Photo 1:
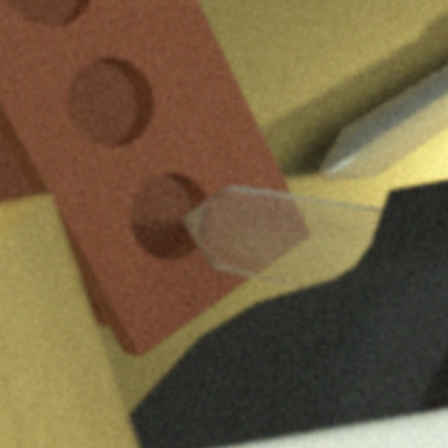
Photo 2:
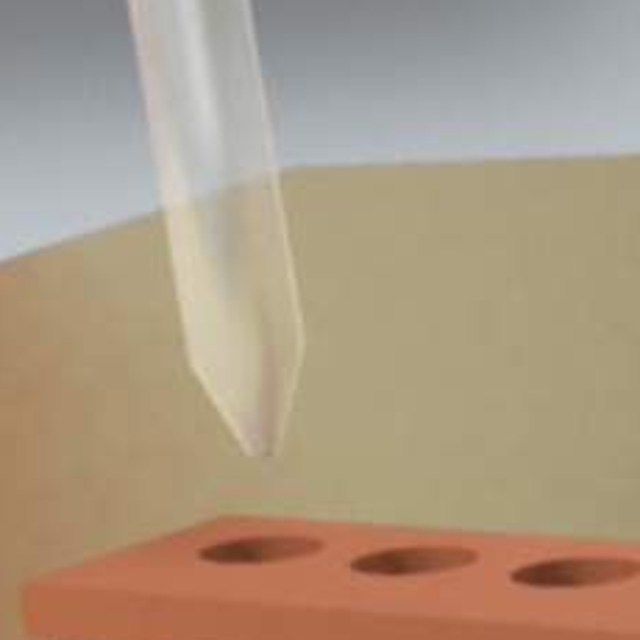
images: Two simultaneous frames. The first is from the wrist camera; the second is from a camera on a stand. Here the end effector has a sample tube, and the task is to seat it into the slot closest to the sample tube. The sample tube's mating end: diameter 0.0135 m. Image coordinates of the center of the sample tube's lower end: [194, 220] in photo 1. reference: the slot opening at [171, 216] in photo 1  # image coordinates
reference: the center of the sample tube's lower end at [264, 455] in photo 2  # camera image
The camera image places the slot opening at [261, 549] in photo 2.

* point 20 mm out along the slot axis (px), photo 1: [232, 217]
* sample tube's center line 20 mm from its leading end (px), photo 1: [265, 234]
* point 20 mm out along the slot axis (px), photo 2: [246, 382]
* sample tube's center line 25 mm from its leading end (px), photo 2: [229, 245]
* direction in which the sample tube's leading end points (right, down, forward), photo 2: [0.15, 0.98, 0.16]
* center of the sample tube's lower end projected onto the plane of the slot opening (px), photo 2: [272, 546]
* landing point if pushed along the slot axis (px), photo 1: [162, 219]

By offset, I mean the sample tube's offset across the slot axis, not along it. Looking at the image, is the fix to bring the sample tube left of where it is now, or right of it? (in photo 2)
The fix is to bring it left.

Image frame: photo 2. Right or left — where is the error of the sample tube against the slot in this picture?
Right

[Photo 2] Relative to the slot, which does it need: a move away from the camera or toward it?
toward

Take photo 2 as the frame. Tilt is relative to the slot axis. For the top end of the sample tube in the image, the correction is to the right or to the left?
right

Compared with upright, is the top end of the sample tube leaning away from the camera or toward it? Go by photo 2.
away

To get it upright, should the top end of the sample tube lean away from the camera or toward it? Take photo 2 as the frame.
toward
